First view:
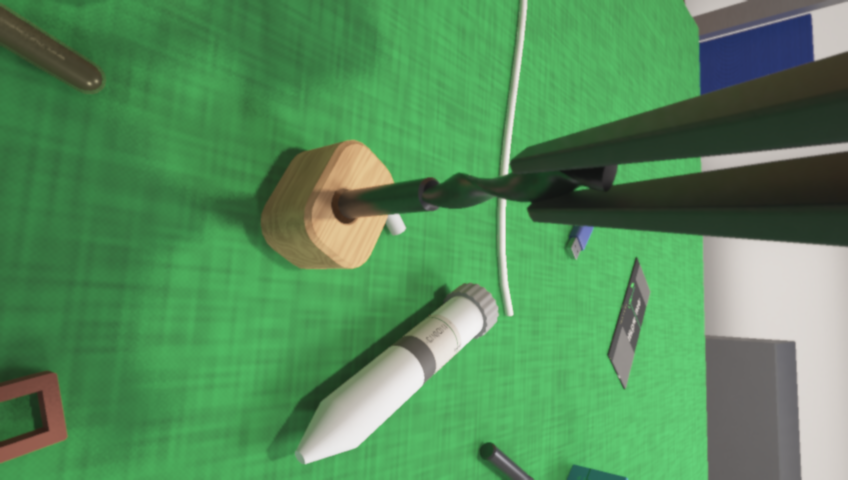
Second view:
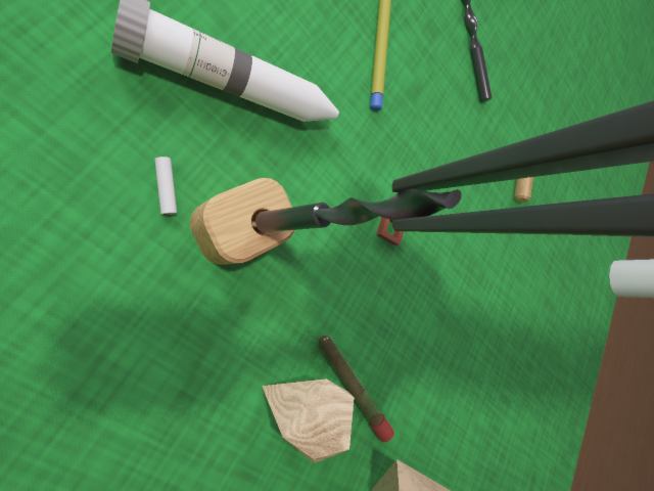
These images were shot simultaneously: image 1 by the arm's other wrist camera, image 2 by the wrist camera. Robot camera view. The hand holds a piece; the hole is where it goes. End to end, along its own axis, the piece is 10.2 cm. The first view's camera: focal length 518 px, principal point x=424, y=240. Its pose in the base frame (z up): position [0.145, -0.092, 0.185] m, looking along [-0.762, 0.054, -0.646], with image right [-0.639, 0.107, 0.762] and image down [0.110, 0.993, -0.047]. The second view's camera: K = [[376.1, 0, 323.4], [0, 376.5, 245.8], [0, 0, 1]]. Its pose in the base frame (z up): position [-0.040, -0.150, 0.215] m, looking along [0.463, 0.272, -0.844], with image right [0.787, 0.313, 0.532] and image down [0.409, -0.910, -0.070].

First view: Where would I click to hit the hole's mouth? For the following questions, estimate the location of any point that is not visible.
x=346, y=206
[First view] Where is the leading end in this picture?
x=348, y=204
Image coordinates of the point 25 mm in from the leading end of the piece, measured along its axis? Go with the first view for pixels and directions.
x=390, y=199
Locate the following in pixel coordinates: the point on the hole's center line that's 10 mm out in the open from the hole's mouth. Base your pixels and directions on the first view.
x=365, y=203
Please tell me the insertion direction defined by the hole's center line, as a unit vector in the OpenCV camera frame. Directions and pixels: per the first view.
[-0.76, 0.05, 0.65]
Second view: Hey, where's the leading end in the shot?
x=263, y=222
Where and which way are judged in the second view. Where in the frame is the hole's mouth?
x=264, y=222
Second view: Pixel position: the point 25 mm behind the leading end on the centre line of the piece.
x=293, y=218
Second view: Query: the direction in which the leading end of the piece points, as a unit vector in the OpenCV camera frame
[-0.65, 0.02, 0.76]
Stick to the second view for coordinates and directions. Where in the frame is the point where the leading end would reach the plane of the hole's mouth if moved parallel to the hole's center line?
x=262, y=222
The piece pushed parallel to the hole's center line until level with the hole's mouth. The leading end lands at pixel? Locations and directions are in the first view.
x=347, y=204
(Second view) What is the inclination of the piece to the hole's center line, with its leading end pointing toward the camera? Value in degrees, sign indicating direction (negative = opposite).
7
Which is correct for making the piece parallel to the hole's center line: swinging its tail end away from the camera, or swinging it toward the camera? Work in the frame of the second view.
Toward
